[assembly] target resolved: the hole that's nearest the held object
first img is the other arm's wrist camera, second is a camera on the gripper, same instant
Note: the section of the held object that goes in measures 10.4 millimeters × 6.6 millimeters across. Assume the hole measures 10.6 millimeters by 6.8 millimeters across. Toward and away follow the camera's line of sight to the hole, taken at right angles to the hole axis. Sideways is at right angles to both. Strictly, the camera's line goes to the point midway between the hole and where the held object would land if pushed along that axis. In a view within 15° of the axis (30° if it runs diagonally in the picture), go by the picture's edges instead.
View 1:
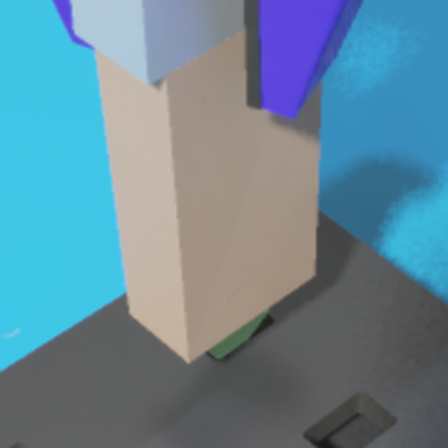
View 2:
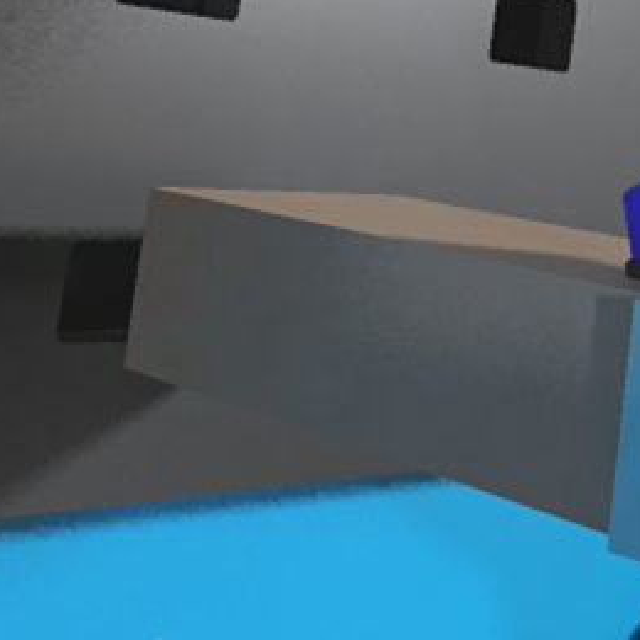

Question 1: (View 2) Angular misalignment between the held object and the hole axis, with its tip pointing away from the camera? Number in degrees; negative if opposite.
0

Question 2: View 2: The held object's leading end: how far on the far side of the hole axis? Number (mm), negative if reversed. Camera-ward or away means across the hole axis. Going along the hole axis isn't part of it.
3

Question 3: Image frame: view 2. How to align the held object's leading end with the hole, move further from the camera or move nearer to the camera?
nearer

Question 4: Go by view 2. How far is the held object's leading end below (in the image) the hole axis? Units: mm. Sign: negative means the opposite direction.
-3

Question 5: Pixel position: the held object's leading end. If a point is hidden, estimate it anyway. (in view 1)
[225, 341]

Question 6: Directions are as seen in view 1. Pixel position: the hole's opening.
[230, 327]

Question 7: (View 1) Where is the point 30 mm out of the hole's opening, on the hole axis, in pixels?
[222, 146]

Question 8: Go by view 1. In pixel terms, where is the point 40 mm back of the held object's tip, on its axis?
[213, 81]

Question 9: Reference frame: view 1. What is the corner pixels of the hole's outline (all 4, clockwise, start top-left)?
[182, 333], [243, 293], [277, 321], [216, 362]

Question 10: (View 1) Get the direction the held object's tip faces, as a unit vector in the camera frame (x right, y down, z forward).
[0.01, 0.58, 0.82]

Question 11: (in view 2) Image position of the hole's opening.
[131, 291]

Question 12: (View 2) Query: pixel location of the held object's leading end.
[194, 254]

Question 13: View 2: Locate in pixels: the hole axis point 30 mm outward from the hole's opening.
[432, 379]

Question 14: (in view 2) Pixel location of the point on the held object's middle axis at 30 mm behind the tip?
[503, 333]

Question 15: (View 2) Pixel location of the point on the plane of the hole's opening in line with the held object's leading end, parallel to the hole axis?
[177, 250]

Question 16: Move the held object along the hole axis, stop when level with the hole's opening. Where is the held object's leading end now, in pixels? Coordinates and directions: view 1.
[225, 352]

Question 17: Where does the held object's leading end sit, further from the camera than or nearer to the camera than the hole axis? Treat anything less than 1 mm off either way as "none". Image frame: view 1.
nearer

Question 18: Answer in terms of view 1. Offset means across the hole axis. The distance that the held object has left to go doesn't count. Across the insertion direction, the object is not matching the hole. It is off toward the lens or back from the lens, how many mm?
Toward the lens, 4 mm.

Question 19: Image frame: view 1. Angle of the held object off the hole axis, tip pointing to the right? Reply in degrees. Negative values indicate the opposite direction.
0
